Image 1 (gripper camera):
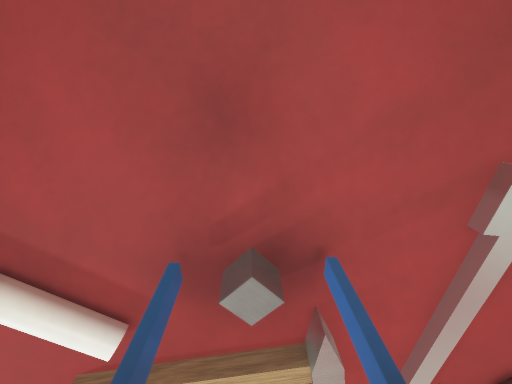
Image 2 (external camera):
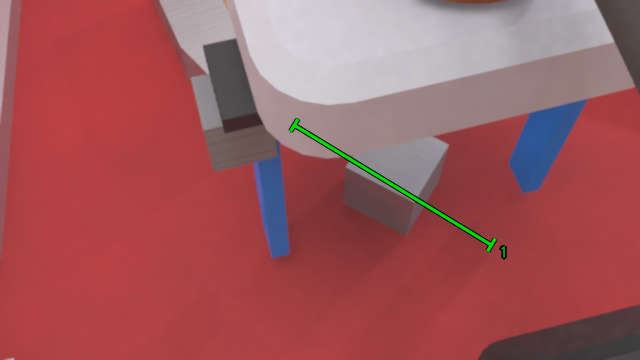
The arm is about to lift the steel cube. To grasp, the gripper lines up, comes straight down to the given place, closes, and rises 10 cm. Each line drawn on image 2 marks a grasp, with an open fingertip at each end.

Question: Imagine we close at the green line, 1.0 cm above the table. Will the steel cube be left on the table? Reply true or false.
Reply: false
